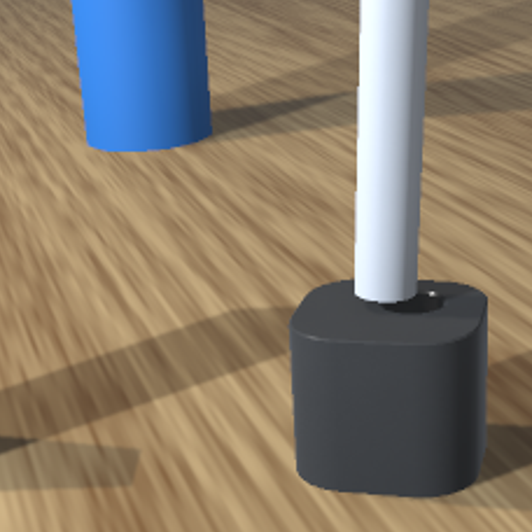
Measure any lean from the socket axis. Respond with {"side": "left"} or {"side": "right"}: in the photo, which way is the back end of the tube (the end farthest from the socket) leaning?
{"side": "right"}
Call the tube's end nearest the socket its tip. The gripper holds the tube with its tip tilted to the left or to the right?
The tip is tilted to the left.
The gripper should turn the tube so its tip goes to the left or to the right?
So the tip goes to the right.
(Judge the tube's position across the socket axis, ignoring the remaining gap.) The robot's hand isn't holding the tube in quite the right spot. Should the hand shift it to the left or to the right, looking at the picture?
It should shift it to the right.
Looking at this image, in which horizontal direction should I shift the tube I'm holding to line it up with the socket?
To the right.
